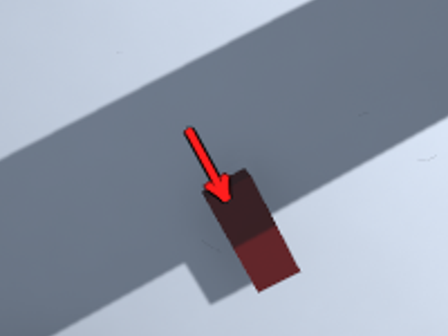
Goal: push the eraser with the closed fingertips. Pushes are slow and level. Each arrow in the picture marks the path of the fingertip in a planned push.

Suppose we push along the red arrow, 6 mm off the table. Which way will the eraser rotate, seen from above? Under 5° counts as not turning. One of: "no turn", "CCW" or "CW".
no turn
